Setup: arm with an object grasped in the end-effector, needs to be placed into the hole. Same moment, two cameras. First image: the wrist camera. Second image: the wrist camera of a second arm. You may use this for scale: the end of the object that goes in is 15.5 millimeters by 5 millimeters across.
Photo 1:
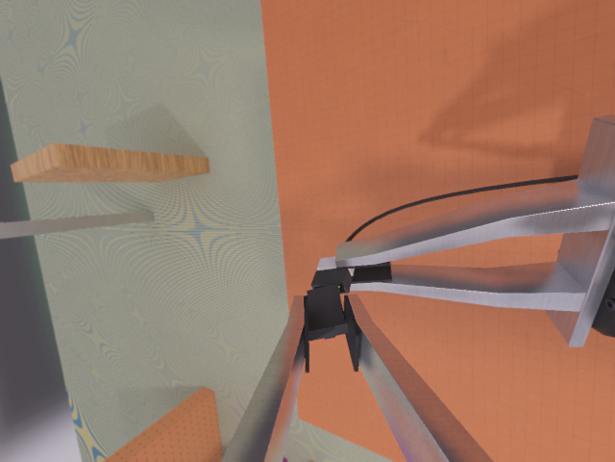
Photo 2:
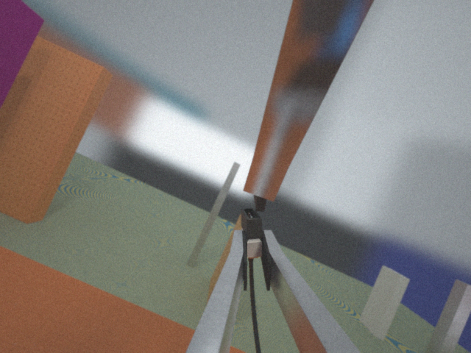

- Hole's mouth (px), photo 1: x=329, y=289
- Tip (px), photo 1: x=322, y=290
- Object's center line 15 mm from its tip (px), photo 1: x=325, y=312
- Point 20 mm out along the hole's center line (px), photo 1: x=319, y=321
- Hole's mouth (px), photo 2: x=250, y=212
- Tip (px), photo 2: x=258, y=203
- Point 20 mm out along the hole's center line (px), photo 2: x=250, y=178
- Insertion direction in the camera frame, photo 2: [0.01, 0.99, 0.17]
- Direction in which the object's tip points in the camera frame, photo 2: [-0.06, 0.87, 0.48]
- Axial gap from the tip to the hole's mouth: 0.5 cm
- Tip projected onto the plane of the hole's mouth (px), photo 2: x=258, y=212
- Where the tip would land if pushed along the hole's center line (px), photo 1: x=325, y=282
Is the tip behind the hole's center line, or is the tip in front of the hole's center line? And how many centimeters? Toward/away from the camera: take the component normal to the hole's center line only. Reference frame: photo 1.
0.4 cm in front
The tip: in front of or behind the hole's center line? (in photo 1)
In front
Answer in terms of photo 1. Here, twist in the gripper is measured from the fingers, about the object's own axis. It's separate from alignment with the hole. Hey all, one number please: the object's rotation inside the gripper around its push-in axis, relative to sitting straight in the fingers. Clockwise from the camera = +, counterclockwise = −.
-14°
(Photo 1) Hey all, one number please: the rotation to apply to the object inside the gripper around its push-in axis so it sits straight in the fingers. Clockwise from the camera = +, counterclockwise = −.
14°
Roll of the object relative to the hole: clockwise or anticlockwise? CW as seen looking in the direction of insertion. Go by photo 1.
Clockwise
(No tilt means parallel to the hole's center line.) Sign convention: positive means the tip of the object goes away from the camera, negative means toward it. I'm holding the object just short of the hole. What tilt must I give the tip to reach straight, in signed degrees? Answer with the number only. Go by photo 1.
-12
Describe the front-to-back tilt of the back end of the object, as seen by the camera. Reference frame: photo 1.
Leaning toward the camera
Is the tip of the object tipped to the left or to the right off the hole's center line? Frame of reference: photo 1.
Left
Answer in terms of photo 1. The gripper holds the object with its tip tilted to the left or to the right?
The tip is tilted to the left.
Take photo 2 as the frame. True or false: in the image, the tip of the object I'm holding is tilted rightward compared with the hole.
False
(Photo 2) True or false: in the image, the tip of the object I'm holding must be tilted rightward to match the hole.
True
